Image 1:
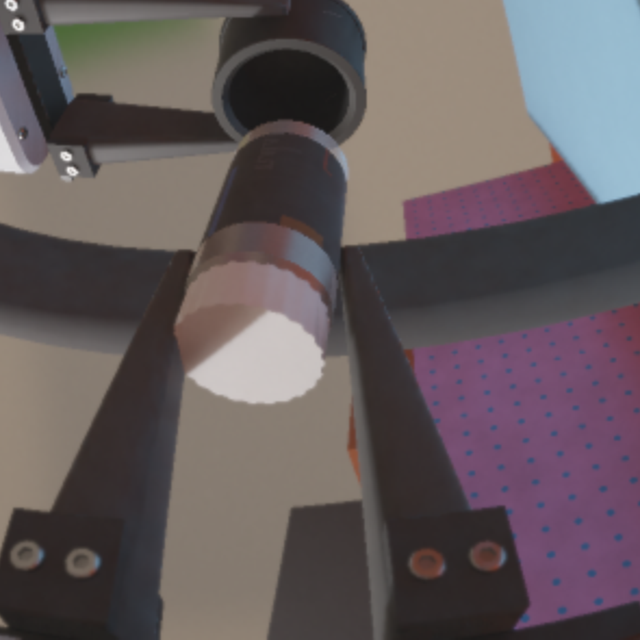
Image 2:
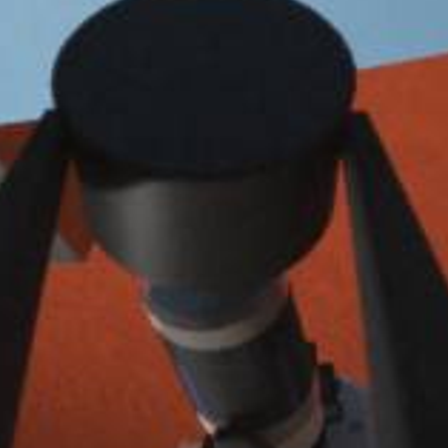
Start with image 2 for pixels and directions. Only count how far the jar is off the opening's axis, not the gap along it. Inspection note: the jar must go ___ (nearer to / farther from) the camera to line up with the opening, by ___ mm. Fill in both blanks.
Nearer to, 1.9 mm
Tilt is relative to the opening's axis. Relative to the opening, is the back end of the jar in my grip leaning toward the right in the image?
Yes
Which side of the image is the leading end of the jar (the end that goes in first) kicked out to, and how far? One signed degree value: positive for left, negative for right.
11°
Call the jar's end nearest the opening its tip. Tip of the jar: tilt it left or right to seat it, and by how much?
Right by 11°
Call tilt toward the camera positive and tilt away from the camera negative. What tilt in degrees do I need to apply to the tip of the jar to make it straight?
+5°
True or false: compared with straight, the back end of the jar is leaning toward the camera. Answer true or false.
true
